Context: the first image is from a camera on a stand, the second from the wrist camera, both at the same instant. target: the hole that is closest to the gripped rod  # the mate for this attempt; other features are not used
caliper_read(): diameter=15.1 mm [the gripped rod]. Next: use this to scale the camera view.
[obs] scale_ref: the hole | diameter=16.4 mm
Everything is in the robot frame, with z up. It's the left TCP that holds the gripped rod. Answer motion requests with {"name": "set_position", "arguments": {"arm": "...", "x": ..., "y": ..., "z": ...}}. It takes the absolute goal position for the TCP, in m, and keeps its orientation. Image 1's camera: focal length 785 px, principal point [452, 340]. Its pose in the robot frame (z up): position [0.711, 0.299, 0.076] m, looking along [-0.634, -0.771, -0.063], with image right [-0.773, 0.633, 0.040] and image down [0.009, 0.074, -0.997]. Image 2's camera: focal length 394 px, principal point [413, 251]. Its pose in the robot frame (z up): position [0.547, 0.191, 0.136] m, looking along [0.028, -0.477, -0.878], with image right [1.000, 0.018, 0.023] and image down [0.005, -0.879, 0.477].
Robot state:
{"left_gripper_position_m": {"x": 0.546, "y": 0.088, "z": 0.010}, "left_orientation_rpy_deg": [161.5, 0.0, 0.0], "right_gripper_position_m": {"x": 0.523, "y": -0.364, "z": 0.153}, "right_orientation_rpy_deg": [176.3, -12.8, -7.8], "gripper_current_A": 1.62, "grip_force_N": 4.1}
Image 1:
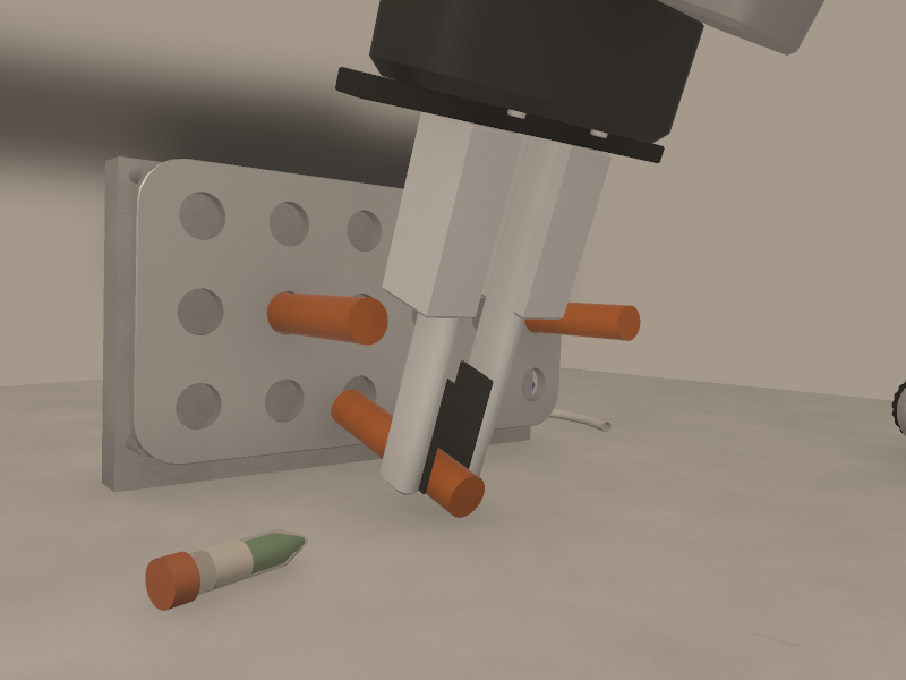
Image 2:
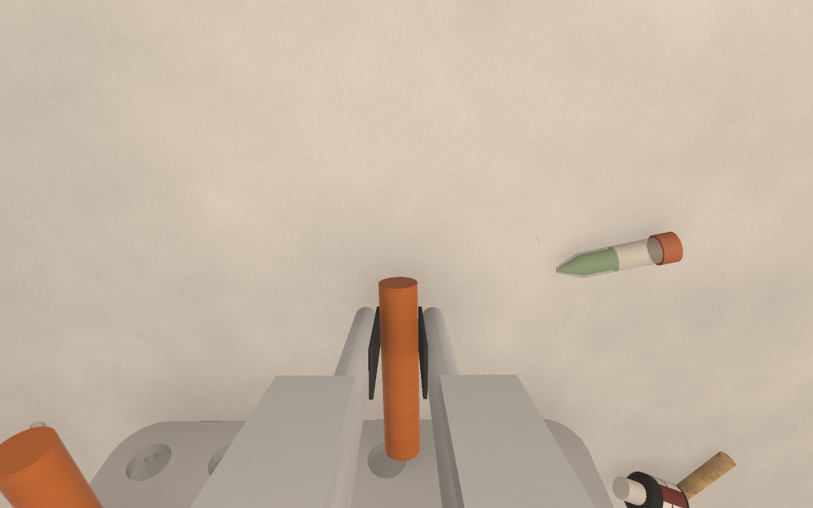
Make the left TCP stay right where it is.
{"name": "set_position", "arguments": {"arm": "left", "x": 0.546, "y": 0.088, "z": 0.010}}

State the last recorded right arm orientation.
[176.3, -12.8, -7.8]
